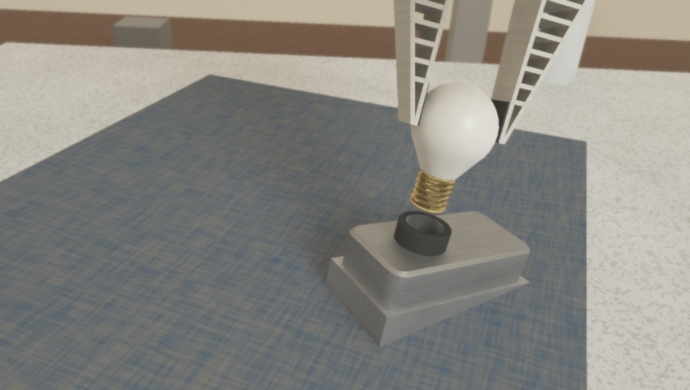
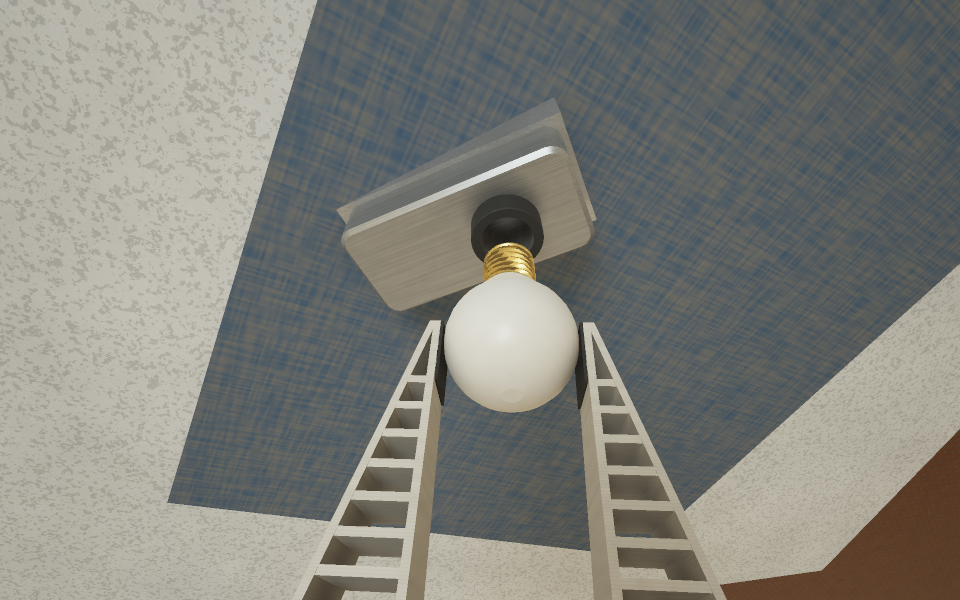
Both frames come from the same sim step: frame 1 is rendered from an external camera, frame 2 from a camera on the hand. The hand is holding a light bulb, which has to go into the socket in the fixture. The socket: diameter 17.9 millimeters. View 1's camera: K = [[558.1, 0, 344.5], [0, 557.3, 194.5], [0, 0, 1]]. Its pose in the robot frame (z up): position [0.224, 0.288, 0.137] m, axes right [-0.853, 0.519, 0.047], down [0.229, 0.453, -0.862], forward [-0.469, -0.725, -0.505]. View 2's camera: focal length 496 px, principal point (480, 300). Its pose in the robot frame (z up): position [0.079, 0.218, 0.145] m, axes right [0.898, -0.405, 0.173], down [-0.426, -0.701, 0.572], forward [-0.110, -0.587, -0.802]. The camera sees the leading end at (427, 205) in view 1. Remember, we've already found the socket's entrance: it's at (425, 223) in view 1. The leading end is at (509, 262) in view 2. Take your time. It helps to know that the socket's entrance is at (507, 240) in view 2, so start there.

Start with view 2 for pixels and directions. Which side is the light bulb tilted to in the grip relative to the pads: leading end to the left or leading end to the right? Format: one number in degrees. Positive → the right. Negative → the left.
-1
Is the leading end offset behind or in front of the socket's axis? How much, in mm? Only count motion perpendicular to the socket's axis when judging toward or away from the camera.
behind, 3.6 mm
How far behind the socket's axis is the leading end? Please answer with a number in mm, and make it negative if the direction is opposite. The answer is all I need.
3.6
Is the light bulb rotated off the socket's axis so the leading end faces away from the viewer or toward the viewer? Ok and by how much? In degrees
0°
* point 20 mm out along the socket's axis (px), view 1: (436, 184)
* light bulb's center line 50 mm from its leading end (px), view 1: (462, 100)
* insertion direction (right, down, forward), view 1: [-0.19, 0.89, 0.42]
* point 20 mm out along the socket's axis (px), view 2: (511, 275)
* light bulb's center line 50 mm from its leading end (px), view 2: (511, 375)
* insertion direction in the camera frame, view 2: [-0.01, -0.64, 0.77]
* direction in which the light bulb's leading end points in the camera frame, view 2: [0.03, -0.64, 0.77]
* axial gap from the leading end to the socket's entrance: 7.8 mm
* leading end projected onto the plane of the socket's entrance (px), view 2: (507, 249)
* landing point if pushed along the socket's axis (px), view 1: (422, 219)
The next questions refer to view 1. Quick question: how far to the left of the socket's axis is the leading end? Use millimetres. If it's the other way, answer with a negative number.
1.6
